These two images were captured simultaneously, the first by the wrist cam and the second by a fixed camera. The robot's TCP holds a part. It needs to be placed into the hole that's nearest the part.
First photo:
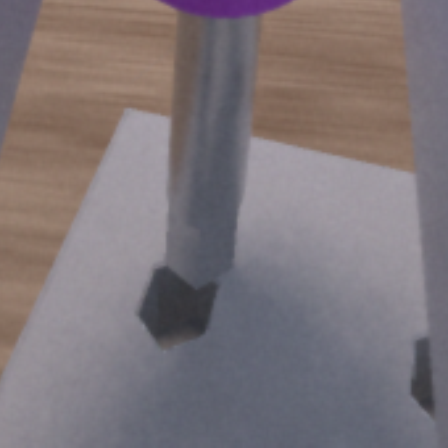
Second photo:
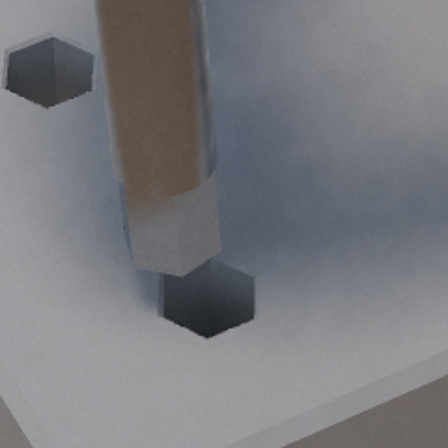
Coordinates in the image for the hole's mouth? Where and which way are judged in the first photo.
[178, 298]
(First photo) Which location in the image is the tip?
[201, 246]
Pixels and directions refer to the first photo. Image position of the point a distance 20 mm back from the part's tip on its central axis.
[211, 118]
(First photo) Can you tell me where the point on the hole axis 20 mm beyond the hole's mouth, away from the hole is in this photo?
[167, 168]
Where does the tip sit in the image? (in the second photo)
[172, 246]
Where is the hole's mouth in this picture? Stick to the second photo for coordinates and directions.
[208, 294]
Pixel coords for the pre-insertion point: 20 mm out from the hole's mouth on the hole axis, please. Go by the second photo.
[208, 139]
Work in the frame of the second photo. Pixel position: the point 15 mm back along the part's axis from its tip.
[160, 116]
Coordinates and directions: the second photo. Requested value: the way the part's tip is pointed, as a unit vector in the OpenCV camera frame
[0.09, 0.74, 0.66]
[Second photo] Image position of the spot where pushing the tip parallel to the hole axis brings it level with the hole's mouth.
[173, 287]
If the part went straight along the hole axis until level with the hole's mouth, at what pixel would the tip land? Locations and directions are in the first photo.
[203, 280]
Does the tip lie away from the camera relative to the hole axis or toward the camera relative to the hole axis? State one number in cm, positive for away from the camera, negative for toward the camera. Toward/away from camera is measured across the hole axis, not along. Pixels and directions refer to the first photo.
+0.11
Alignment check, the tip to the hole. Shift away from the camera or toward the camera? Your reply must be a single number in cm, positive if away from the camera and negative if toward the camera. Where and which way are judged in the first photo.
-0.11
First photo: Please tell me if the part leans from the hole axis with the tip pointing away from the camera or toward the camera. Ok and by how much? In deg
3° away
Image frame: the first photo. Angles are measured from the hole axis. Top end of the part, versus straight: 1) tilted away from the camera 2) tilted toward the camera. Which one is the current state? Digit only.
2
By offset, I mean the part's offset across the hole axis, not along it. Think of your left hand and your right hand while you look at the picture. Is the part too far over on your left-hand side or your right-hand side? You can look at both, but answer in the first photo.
It's too far over on the right-hand side.
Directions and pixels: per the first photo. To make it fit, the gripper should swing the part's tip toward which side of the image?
Right
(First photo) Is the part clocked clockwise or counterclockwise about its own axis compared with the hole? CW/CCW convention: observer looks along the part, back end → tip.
counterclockwise
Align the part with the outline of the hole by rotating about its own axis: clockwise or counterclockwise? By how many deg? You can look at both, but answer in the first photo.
13° clockwise
